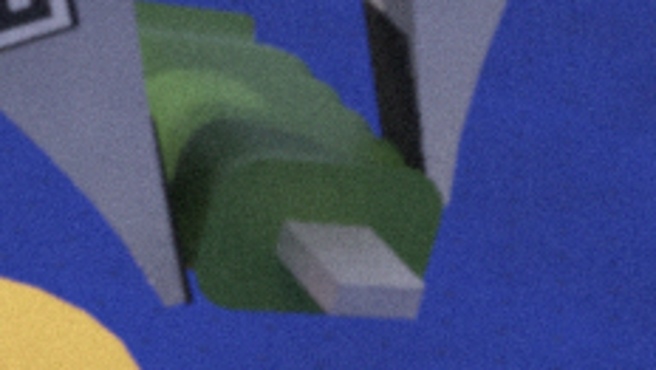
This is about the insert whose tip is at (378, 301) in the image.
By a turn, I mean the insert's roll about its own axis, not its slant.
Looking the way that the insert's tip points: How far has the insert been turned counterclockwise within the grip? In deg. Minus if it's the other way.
26
